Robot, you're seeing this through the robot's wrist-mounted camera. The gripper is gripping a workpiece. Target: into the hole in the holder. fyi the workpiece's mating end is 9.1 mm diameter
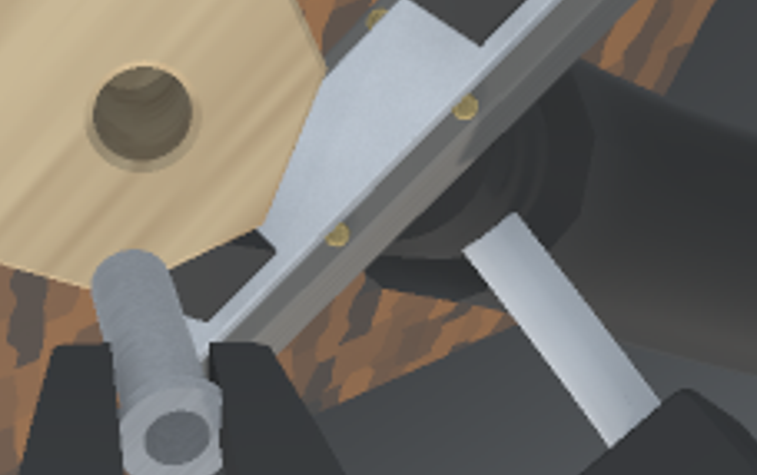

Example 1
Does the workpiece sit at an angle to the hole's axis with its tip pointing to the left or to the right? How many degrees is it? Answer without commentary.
left, 5°
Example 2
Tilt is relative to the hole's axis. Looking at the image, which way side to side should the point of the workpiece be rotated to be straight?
Right
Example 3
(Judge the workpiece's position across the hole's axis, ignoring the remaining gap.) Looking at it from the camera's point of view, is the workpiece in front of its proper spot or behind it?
behind
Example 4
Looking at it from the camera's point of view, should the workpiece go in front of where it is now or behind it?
front
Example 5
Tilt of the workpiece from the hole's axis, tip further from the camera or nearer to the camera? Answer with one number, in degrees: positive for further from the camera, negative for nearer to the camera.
-7
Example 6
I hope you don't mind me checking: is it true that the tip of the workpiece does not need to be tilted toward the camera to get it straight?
Yes
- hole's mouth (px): [143, 117]
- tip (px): [130, 284]
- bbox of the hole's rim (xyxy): [93, 69, 192, 164]
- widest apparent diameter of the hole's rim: 100 px
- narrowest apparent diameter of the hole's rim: 94 px
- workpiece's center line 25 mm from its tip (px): [169, 413]
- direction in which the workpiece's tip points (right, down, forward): [-0.12, -0.55, 0.83]
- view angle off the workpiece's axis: 33°
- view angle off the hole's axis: 20°
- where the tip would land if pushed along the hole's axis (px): [122, 221]
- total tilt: 8°
